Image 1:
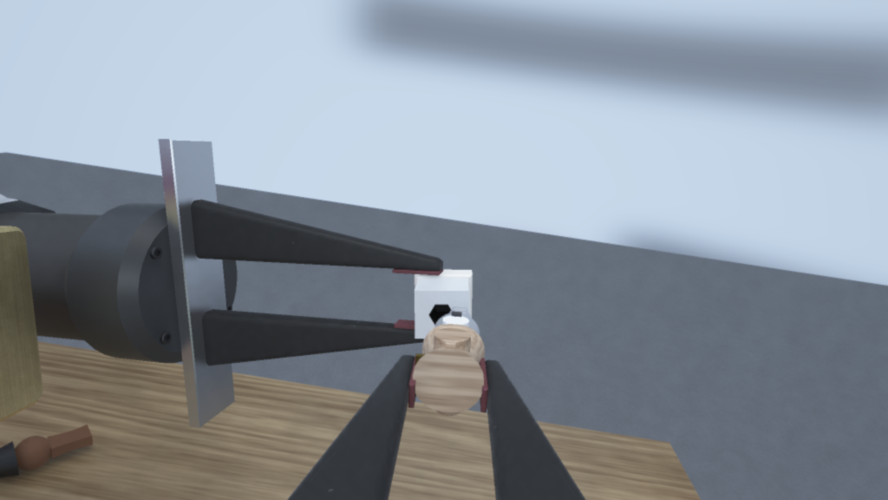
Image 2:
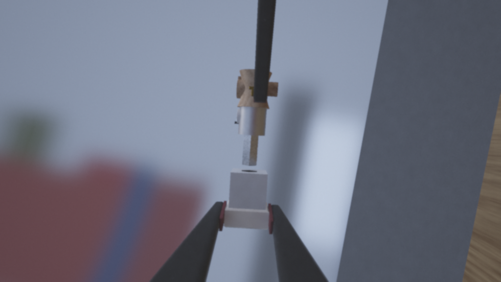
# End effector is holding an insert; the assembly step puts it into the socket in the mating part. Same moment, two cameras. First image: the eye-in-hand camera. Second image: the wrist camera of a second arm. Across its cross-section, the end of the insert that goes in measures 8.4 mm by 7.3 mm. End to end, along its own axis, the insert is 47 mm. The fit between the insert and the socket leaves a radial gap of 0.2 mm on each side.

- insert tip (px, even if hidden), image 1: [459, 317]
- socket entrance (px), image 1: [441, 315]
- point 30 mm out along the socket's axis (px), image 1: [437, 349]
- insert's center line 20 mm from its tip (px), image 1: [455, 339]
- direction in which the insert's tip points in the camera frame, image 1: [0.09, -0.20, 0.98]
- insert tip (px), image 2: [249, 164]
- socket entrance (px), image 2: [249, 171]
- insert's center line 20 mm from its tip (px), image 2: [252, 125]
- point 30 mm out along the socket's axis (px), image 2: [252, 109]
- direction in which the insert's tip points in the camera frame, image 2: [-0.07, 1.00, 0.06]
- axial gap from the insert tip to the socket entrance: 2.6 mm
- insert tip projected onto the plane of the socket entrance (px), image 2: [249, 169]
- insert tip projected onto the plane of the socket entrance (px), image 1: [459, 314]

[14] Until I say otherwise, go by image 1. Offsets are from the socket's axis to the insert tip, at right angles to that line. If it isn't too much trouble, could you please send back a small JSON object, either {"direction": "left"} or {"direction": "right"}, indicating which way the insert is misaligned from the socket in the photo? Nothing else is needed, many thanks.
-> {"direction": "right"}

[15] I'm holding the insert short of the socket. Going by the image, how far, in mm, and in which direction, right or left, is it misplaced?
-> 6.0 mm, right

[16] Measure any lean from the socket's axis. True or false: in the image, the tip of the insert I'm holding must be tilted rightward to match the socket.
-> False

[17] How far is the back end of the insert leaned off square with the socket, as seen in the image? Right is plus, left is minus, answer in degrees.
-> -3°

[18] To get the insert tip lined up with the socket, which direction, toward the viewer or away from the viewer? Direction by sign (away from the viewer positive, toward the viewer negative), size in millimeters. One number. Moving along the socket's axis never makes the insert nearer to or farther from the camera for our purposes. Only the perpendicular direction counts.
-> 0.5

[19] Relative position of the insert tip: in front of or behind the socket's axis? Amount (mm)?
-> in front, 0.5 mm

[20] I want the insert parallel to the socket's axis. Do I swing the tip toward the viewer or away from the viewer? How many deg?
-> away, 1°
